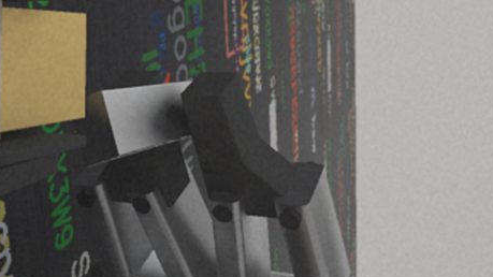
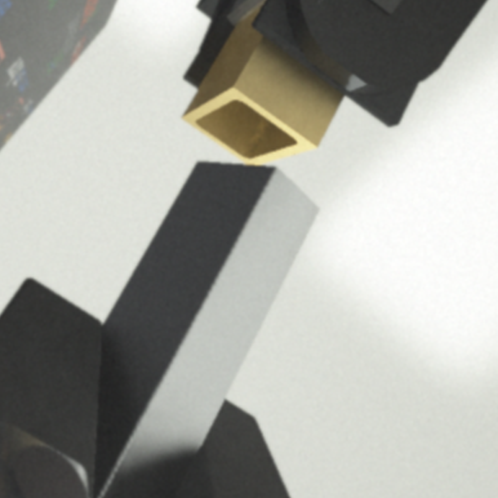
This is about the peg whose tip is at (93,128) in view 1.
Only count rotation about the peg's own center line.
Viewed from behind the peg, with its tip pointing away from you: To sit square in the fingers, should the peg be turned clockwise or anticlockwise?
Anticlockwise

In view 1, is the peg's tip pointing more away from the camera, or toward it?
Toward

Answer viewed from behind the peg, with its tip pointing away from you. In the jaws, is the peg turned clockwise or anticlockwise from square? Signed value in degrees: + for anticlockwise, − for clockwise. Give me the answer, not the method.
-19

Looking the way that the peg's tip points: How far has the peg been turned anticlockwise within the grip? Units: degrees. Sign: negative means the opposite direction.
-19

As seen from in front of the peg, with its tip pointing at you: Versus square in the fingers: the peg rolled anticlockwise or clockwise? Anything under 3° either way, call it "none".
Anticlockwise
